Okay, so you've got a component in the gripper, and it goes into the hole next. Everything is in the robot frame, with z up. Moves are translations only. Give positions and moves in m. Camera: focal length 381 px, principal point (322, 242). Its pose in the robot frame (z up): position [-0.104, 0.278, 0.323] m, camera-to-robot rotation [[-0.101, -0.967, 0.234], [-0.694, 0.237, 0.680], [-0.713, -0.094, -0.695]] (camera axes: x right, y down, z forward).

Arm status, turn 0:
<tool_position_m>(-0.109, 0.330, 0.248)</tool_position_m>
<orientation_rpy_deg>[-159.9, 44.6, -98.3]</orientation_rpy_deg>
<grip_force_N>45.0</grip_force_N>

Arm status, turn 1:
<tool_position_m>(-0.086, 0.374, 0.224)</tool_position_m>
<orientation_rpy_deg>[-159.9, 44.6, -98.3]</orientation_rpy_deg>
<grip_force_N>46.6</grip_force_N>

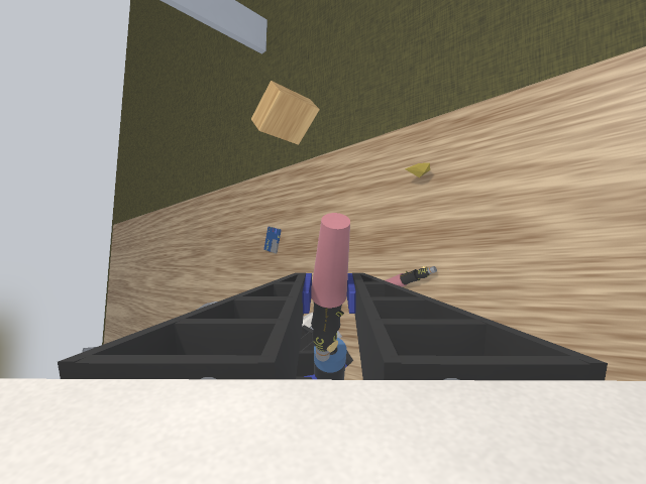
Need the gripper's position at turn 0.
(-0.109, 0.330, 0.248)

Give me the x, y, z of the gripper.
(-0.086, 0.374, 0.224)

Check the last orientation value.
[-159.9, 44.6, -98.3]

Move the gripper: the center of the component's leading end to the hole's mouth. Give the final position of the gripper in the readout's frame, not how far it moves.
(-0.084, 0.374, 0.219)
